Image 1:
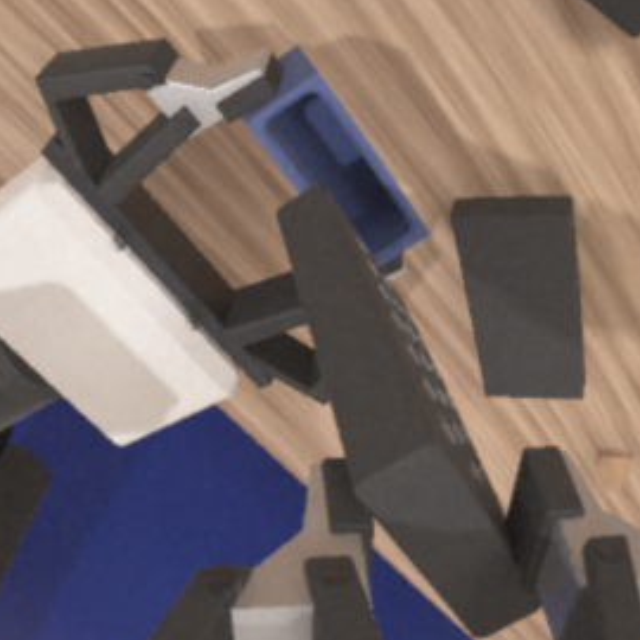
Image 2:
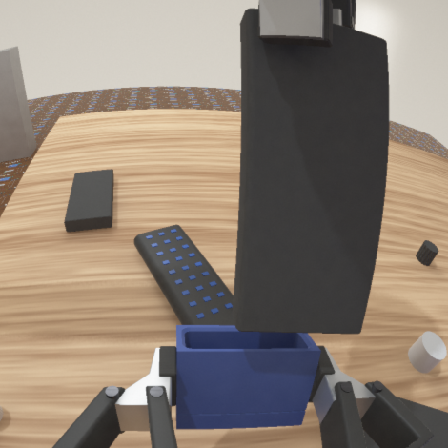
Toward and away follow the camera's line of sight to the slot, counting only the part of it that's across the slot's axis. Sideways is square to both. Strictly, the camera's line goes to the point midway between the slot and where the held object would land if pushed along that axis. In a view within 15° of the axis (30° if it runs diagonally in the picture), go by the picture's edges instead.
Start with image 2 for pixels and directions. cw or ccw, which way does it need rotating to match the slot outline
ccw

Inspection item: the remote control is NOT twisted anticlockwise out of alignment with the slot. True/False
True

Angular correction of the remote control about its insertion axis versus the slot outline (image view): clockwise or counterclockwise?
counterclockwise

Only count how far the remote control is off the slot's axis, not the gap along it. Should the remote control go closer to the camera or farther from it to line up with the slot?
Farther

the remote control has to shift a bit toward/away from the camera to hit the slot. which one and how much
away, 6.1 mm

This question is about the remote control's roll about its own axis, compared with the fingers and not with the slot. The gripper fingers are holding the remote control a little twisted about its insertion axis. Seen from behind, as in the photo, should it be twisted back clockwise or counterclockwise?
Clockwise

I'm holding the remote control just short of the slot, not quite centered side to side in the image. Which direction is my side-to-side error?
Rightward.

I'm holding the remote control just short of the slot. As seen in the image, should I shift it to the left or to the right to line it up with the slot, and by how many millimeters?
To the left, 18.4 mm

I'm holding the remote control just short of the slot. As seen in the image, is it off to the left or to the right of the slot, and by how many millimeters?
To the right, 18.4 mm
